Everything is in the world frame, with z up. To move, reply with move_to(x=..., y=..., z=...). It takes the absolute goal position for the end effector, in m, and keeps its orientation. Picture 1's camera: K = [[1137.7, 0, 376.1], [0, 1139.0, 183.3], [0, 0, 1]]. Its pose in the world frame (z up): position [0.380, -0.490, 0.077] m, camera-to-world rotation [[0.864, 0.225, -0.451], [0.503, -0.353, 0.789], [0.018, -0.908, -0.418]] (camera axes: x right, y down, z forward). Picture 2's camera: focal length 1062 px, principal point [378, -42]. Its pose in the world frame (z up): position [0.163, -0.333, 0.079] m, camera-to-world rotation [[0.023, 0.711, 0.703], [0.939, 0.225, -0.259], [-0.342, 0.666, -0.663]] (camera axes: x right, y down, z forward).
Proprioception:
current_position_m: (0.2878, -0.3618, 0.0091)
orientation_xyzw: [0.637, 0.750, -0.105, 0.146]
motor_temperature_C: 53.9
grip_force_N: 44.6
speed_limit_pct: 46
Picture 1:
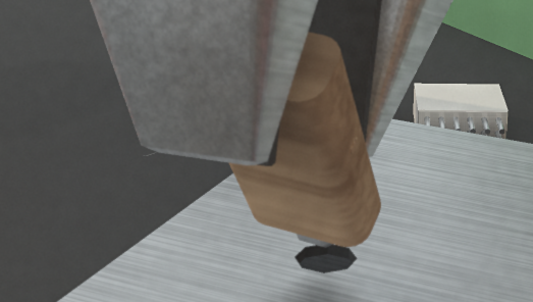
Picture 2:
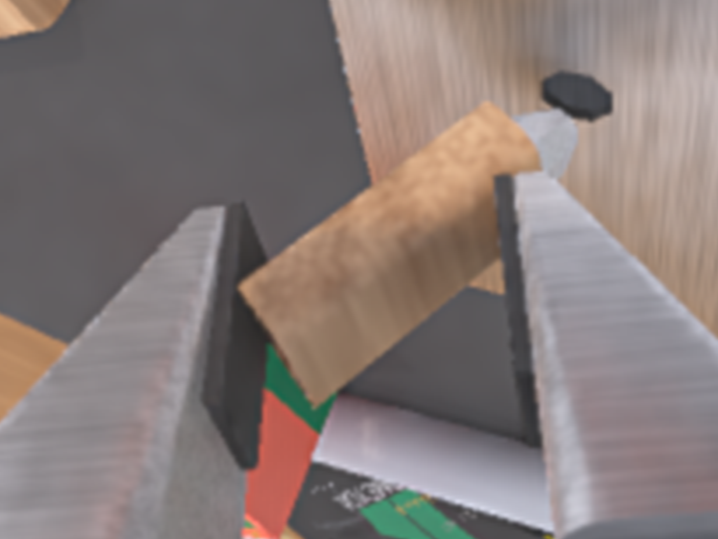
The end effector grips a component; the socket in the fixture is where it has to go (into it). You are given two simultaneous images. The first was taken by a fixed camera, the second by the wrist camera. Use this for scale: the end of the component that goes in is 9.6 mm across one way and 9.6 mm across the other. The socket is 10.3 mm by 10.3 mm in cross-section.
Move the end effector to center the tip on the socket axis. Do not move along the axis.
move_to(x=0.2875, y=-0.3614, z=0.0091)
